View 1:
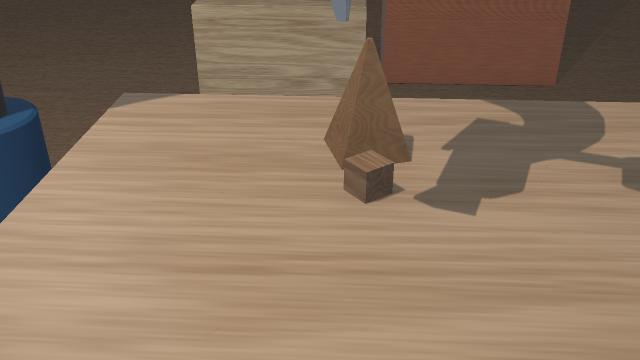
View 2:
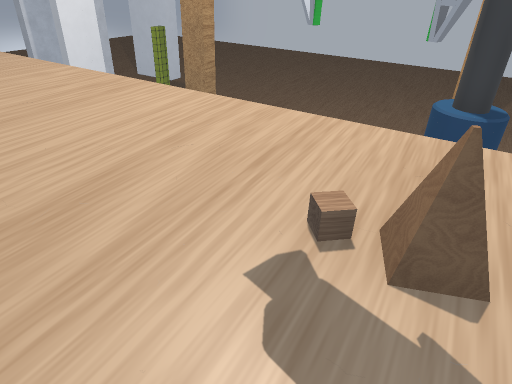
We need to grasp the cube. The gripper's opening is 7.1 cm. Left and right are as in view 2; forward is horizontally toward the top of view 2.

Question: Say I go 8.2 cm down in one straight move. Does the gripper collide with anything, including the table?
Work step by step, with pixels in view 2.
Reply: Path of the gripper's tip: [366, 32] to [343, 165]
Height above the table: 13.1 cm to 4.9 cm
Nothing is in the way.
Answer: No.
